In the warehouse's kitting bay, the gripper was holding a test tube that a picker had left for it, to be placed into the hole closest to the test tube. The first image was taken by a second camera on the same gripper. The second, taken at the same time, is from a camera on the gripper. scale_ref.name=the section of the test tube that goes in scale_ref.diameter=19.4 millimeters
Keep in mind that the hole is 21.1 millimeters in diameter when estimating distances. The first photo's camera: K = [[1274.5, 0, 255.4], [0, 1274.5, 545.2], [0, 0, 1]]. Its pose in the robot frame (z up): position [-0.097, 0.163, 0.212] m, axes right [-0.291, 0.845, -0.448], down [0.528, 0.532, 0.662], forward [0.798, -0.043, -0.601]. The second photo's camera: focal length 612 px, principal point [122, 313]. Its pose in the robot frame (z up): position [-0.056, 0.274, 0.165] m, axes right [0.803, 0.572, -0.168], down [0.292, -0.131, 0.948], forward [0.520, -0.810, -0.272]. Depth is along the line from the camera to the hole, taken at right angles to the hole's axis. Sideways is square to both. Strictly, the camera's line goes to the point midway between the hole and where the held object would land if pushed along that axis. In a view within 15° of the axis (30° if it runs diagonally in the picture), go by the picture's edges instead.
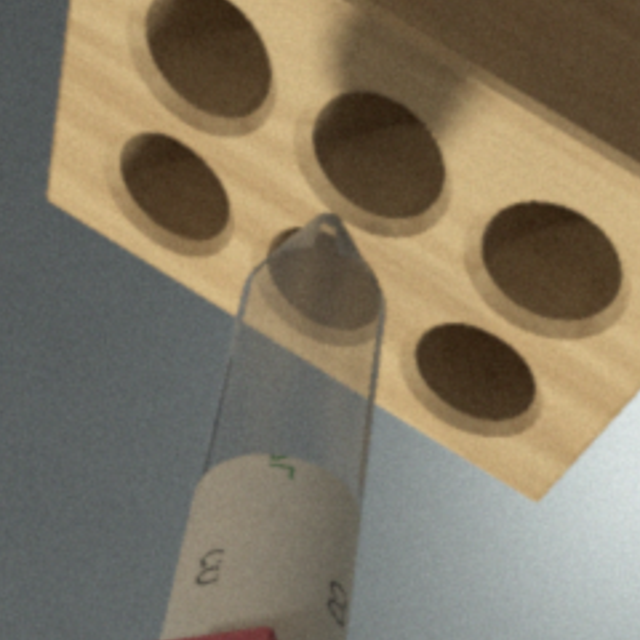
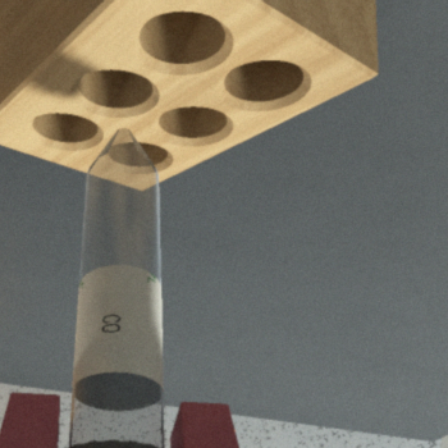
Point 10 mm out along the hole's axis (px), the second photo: [113, 127]

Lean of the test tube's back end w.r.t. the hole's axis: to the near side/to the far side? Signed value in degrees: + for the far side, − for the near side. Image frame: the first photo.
-14

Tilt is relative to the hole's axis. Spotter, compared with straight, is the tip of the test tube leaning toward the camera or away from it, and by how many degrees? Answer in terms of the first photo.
Away from the camera, 14°
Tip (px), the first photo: [327, 226]
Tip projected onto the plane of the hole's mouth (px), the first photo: [360, 182]

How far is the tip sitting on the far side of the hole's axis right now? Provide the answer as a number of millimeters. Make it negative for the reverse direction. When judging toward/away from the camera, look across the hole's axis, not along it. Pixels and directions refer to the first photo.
4

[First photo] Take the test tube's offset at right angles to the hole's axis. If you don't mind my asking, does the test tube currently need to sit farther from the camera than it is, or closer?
closer
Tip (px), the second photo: [123, 134]
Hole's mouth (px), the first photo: [371, 165]
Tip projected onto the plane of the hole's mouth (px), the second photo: [125, 100]
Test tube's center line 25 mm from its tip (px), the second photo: [122, 200]
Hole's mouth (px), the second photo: [115, 95]
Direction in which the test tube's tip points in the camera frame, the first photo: [0.14, -0.77, 0.62]
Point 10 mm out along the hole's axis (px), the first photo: [339, 208]

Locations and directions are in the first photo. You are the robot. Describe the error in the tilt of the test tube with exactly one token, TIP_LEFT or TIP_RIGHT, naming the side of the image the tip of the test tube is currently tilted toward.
TIP_LEFT
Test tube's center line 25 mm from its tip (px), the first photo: [306, 345]
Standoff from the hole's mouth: 11 mm
